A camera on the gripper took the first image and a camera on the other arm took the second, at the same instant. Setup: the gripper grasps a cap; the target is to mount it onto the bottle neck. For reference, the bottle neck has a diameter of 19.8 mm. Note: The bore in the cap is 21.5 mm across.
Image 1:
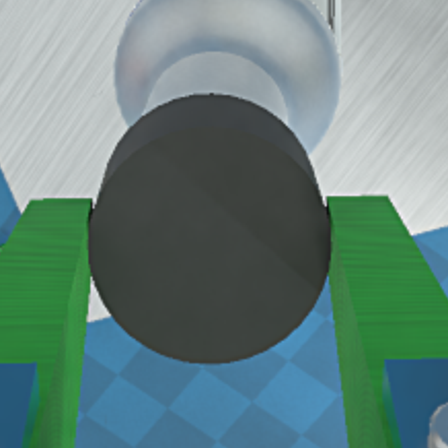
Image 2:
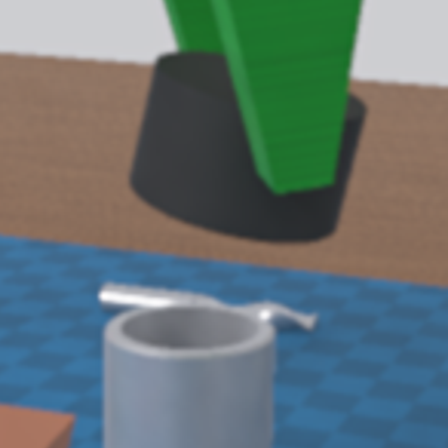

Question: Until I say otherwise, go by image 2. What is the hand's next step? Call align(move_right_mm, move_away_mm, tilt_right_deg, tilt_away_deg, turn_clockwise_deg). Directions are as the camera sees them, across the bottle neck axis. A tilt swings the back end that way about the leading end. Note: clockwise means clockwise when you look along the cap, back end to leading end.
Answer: align(-4.7, 1.2, -12, 4, 0)
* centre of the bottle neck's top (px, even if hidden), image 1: (204, 169)
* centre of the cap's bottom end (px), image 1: (209, 199)
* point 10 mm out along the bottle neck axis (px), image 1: (194, 209)
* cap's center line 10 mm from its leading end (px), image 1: (209, 230)
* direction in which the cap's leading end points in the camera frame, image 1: [-0.01, -0.09, 1.00]
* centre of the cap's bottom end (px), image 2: (232, 204)
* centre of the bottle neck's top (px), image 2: (190, 327)
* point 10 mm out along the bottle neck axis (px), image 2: (191, 244)
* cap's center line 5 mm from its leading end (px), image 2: (242, 163)
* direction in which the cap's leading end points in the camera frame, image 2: [-0.23, 0.94, 0.25]
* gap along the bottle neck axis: 15.2 mm
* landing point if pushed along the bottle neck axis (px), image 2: (230, 331)
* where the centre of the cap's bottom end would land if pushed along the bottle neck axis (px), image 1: (222, 139)
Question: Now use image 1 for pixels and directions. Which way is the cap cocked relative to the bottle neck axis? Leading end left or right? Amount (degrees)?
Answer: 4.0 degrees left
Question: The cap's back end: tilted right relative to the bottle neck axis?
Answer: yes
